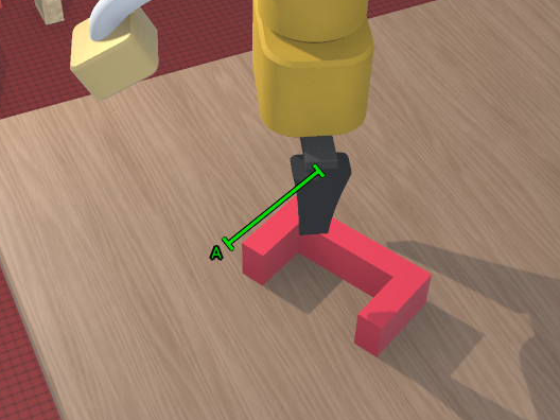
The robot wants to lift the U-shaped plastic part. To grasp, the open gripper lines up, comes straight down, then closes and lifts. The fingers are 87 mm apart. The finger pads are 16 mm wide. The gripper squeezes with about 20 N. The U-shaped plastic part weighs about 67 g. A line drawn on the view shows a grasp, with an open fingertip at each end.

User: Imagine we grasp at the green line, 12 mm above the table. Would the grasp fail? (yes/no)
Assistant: yes
